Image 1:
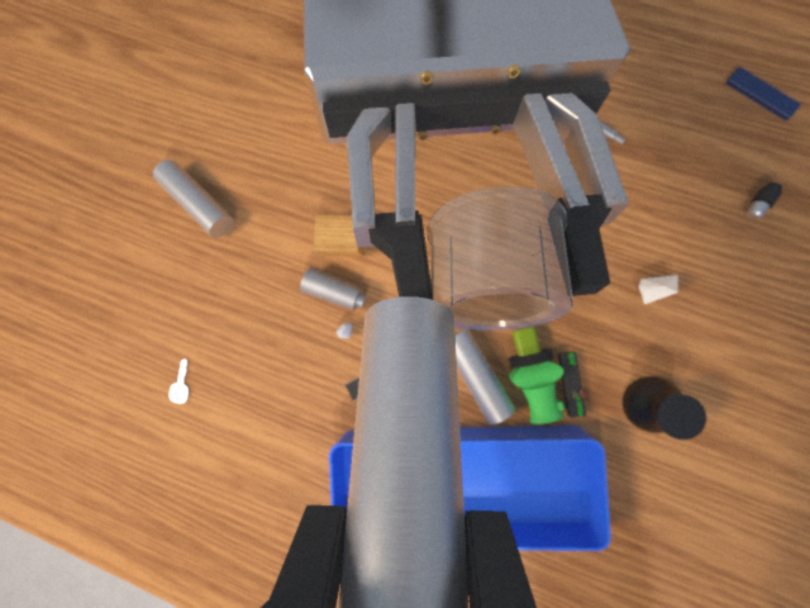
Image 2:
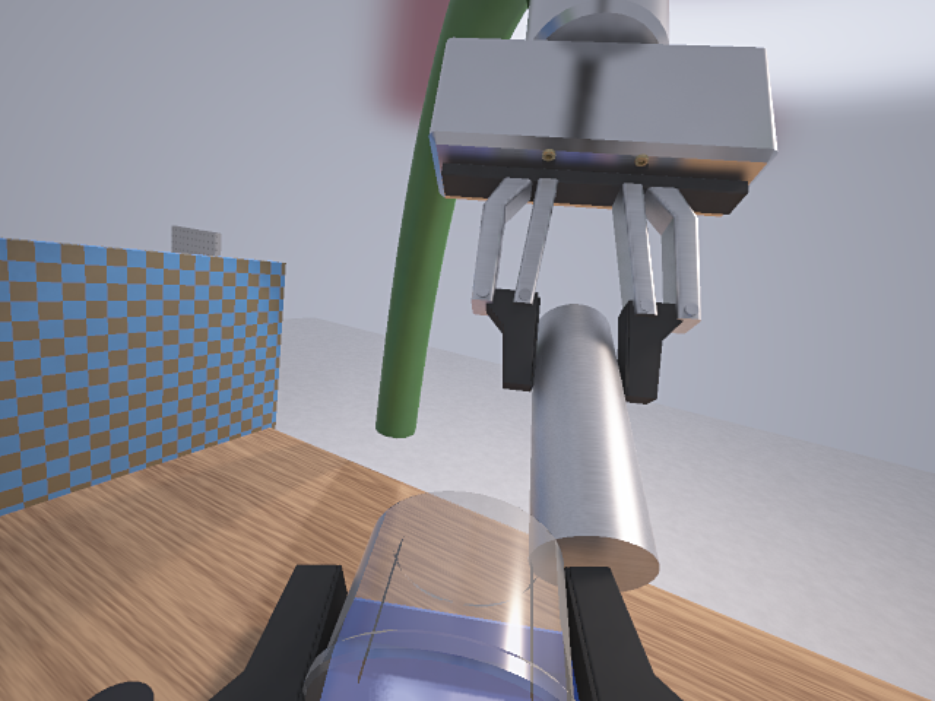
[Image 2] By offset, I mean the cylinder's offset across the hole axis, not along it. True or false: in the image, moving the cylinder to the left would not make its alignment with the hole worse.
True
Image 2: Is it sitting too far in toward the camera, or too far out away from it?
Too far out away from it
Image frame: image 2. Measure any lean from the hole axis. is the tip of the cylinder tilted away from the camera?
yes
